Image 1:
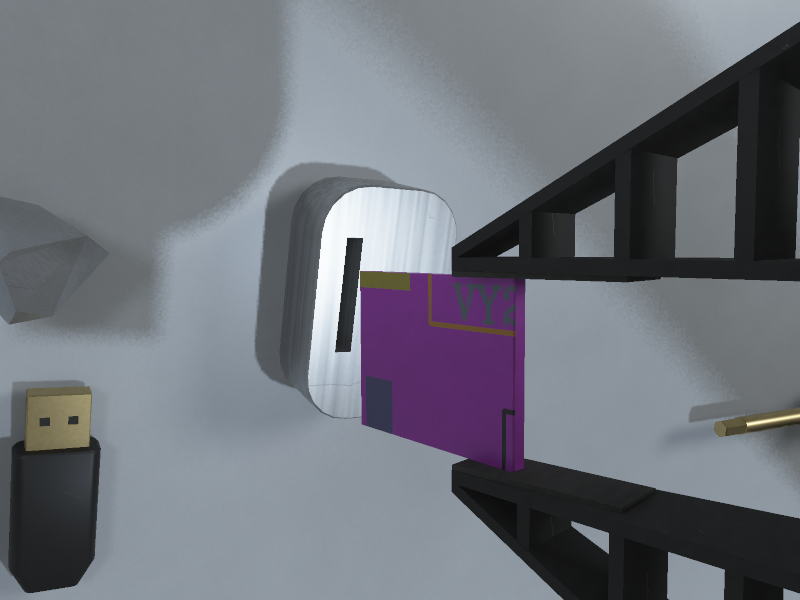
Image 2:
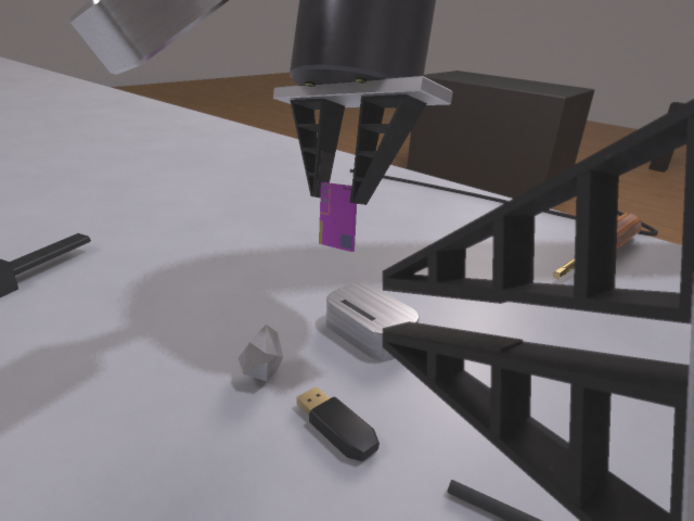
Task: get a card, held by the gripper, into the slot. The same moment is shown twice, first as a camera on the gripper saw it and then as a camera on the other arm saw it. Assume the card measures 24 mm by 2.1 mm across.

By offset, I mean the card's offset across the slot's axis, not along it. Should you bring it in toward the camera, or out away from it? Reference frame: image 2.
Out away from it
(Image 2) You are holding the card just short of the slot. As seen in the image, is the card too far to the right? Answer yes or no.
No
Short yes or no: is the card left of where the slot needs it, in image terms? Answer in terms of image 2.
Yes
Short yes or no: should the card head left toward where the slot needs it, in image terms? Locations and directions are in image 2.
No
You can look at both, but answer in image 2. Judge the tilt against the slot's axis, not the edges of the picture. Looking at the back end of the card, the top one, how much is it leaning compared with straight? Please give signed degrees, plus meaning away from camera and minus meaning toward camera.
+15°
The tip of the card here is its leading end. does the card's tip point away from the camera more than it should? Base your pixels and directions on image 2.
no
